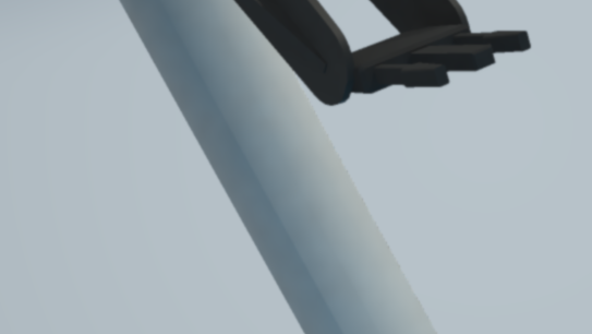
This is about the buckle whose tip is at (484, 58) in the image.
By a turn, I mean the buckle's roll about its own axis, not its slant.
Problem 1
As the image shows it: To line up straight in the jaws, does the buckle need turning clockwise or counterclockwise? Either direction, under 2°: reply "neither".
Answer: Clockwise
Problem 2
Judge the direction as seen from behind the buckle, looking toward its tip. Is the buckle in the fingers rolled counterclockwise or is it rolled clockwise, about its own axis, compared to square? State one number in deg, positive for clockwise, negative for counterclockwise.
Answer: 6
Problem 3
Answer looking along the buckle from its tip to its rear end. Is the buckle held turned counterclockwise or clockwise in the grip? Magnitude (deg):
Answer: Counterclockwise, 6°
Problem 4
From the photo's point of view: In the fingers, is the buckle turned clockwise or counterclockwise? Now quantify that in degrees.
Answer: Counterclockwise, 6°
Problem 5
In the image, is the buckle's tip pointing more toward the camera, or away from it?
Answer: Toward
